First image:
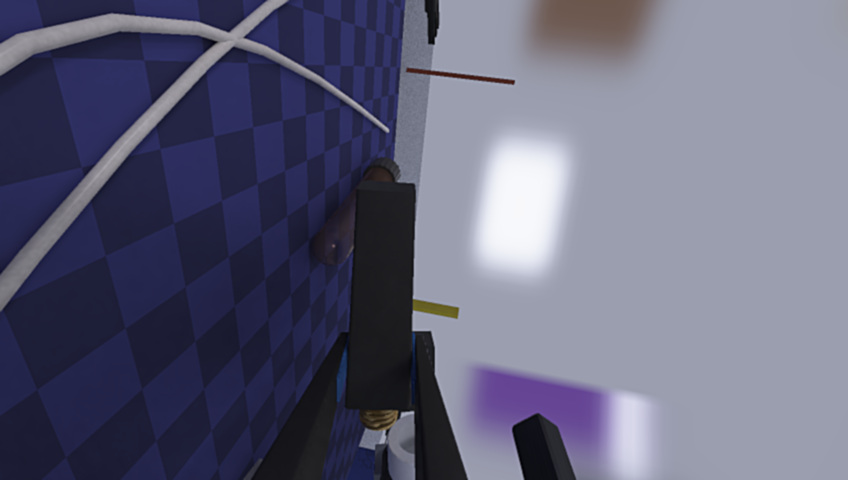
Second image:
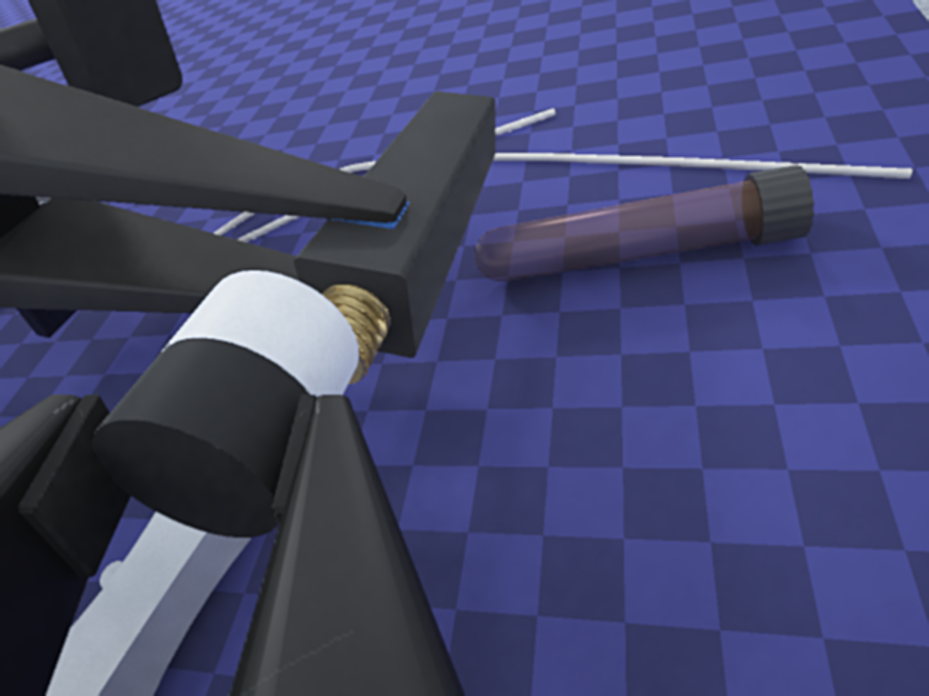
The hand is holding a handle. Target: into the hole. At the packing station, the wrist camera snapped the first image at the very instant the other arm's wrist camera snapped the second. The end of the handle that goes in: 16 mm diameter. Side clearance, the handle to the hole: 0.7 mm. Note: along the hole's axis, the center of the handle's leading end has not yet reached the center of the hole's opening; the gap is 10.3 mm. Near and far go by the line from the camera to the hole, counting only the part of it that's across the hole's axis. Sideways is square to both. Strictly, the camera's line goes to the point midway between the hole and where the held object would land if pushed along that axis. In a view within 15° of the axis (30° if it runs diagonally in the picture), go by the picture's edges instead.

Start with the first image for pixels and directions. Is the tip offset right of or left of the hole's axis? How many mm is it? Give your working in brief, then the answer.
Tip at [378, 417], hole at [418, 436]
Gap along the axis ≈ 10.3 mm
Pushed straight in, it lands at [379, 436]
Its miss has a component of 38.8 px left
Scale that way ≈ 2.37 px/mm
Offset = 38.8 / 2.37 = 16.4 mm
Final answer: left, 16.4 mm

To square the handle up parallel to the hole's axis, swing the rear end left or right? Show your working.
Tip at [378, 417]
50 mm back along its center line: [382, 308]
If it were straight, that would be at [372, 312]
The difference has a component of 9.7 px right
At about 2.71 px/mm, that's 9.7 / 2.71 = 3.6 mm
Its rear end leans asin(3.6 / 50) = 4° that way, so its tip points left
Final answer: left

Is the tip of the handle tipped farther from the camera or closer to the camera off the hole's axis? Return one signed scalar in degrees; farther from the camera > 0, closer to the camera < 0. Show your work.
Tip at [378, 417]
50 mm back along its center line: [382, 308]
If it were straight, that would be at [372, 312]
The difference has a component of 3.9 px farther from the camera
At about 1.42 px/mm, that's 3.9 / 1.42 = 2.7 mm
Its rear end leans asin(2.7 / 50) = 3° that way, so its tip points closer to the camera
Final answer: -3

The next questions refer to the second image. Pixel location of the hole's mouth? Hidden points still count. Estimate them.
[285, 333]

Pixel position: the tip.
[328, 360]

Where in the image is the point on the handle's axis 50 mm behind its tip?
[412, 214]

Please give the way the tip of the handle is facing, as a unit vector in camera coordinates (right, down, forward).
[-0.28, 0.71, -0.64]

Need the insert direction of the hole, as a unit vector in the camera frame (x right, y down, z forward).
[-0.22, 0.68, -0.70]

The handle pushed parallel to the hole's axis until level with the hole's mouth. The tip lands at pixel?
[307, 398]
